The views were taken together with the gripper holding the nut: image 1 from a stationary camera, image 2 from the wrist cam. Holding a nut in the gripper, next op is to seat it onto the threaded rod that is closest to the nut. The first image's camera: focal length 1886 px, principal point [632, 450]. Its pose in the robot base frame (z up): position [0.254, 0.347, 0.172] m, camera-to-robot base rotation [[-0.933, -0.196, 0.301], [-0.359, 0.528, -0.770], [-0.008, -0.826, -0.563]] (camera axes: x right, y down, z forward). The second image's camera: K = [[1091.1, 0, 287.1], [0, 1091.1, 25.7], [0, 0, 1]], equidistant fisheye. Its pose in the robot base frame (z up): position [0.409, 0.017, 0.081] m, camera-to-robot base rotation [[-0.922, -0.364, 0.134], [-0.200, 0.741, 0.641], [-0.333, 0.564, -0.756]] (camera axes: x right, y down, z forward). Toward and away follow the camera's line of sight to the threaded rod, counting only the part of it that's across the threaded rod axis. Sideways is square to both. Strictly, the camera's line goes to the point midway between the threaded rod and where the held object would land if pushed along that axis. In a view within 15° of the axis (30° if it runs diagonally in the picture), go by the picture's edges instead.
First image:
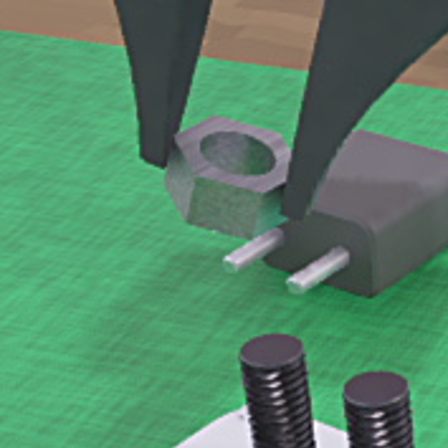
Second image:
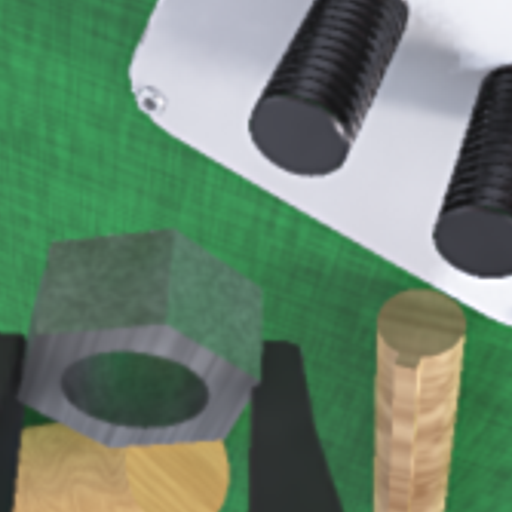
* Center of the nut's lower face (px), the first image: [227, 202]
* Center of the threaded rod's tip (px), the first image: [271, 348]
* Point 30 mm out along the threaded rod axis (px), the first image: [250, 197]
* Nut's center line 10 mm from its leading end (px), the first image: [238, 154]
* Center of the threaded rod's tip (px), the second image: [296, 139]
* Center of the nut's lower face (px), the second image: [144, 298]
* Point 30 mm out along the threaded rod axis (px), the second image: [188, 349]
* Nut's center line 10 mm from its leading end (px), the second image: [134, 390]
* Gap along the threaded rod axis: 27.5 mm
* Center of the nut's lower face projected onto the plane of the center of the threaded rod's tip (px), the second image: [250, 112]
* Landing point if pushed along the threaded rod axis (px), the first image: [246, 339]
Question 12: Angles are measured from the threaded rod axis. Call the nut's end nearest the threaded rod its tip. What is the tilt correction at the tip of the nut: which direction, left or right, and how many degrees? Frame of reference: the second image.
Right, 19.2°
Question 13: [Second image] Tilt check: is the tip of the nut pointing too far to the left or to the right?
left
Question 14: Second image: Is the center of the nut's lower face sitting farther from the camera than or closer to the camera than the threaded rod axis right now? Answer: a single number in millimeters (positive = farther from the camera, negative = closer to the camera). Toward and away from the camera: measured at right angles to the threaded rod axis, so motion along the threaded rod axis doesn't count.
-0.2
